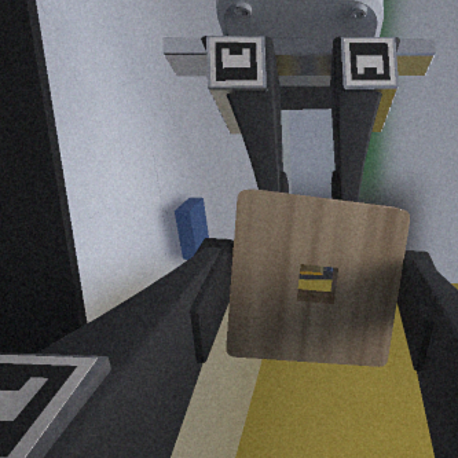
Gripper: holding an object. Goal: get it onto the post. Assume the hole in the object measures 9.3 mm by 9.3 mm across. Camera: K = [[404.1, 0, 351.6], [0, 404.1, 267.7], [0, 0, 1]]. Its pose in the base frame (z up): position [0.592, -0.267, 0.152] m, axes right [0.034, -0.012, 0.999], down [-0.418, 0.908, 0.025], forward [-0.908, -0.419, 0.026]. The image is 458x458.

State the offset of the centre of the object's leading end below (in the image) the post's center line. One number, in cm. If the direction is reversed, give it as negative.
+0.3
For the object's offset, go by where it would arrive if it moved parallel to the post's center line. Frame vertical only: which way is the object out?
Toward the bottom
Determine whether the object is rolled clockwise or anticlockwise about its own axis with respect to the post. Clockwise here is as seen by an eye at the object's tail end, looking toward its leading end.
Clockwise
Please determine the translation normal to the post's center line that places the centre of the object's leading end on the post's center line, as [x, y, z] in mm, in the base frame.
[1.9, -2.6, -1.9]
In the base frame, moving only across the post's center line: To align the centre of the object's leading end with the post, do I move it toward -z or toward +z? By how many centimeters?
-z, 0.2 cm
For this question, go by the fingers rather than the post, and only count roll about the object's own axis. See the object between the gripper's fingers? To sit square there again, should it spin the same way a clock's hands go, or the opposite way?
It should spin the opposite way to a clock's hands, by 3°.
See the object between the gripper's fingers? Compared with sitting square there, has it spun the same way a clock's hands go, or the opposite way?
It has spun the same way as a clock's hands, by 3°.
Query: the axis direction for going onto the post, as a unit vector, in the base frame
[-0.82, -0.57, -0.05]
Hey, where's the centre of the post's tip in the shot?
(309, 260)
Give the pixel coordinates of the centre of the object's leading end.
(315, 273)
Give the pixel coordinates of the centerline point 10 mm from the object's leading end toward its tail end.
(317, 282)
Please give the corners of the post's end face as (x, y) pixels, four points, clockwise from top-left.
(298, 248), (321, 250), (320, 272), (297, 271)
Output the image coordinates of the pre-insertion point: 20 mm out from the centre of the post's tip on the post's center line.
(306, 274)
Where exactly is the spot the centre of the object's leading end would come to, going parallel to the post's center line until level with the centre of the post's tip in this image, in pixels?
(315, 272)
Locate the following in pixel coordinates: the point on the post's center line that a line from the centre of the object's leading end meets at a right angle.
(309, 262)
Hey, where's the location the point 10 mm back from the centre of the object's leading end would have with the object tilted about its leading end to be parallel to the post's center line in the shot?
(315, 281)
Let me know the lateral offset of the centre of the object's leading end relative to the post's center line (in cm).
0.4 cm
